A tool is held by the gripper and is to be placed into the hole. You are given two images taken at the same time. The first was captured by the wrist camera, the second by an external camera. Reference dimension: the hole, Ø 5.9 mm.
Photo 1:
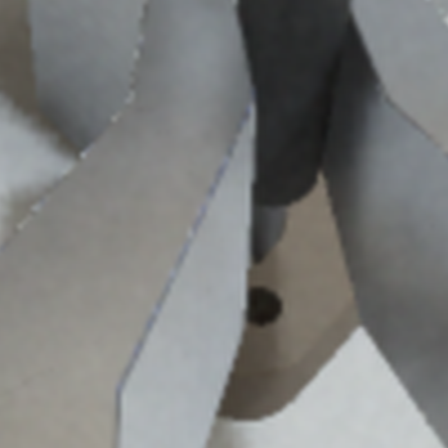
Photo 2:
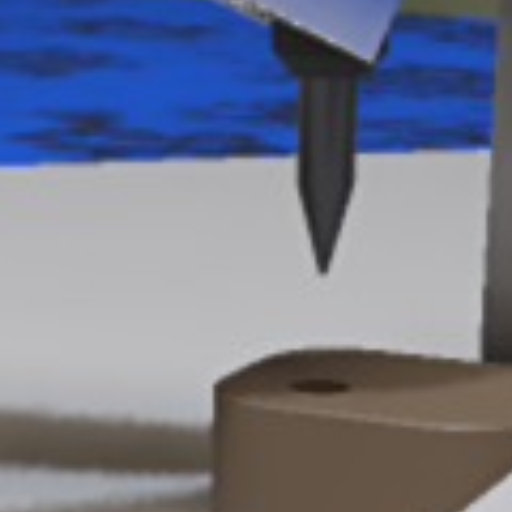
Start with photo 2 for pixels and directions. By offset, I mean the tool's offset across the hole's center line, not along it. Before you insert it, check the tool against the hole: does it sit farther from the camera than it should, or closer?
Farther
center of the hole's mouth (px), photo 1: (259, 306)
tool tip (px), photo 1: (257, 262)
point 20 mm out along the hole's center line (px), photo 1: (273, 220)
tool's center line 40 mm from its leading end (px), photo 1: (288, 44)
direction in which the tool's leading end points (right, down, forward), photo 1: [0.00, 0.66, 0.75]
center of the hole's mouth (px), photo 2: (320, 386)
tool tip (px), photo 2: (322, 274)
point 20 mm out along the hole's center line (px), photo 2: (326, 168)
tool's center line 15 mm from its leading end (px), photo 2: (327, 106)
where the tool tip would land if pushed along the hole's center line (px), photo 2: (319, 384)
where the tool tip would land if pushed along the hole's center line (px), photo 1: (251, 304)
